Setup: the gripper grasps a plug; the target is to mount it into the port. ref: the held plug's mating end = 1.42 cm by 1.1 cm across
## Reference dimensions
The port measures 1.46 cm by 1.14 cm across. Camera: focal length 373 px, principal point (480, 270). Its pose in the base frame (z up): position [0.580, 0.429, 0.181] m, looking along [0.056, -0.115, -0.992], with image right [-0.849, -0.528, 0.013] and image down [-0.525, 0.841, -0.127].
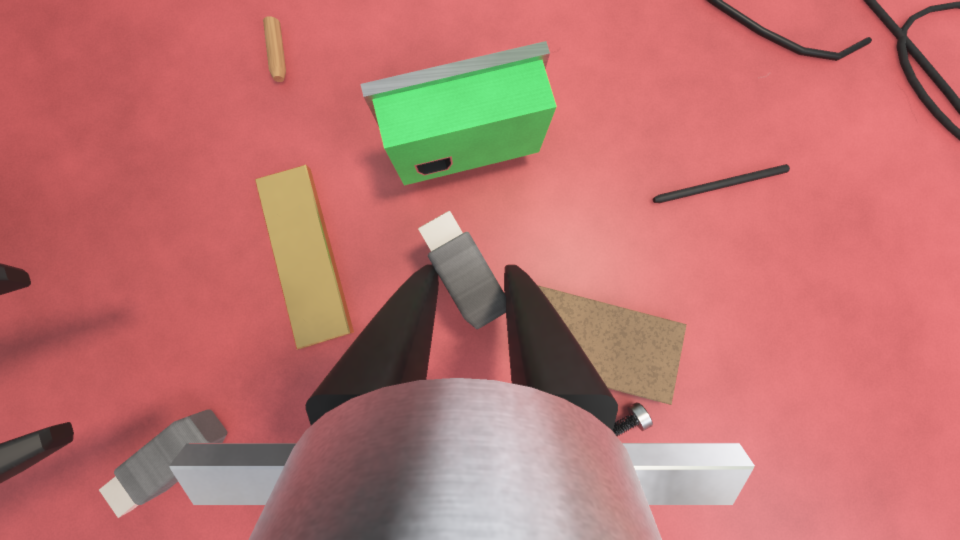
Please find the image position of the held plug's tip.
(434, 221)

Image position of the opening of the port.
(434, 166)

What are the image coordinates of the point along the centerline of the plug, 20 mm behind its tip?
(459, 264)

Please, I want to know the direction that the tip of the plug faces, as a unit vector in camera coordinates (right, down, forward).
[-0.50, -0.86, 0.00]

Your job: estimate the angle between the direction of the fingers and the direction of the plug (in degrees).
66

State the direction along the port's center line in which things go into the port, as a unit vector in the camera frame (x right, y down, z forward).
[-0.25, -0.96, 0.12]

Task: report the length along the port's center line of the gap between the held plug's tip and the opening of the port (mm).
26

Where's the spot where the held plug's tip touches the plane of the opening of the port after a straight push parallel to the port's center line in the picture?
(419, 162)

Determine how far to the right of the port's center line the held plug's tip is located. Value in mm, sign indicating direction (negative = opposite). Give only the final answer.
-6

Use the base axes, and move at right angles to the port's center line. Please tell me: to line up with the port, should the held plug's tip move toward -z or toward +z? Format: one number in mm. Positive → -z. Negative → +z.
8

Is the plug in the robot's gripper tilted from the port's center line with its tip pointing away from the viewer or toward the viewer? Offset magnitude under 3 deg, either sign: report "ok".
Toward

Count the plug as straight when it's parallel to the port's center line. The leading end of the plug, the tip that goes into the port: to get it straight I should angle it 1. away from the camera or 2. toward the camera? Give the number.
1

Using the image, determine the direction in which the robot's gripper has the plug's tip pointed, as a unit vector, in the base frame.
[0.88, -0.46, 0.11]

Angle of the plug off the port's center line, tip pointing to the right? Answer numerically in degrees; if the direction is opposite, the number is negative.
-16

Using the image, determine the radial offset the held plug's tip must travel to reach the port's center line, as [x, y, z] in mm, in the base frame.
[-3.8, -4.0, -7.6]

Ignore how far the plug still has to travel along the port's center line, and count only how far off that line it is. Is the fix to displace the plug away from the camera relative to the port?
Yes

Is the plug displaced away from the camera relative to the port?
No
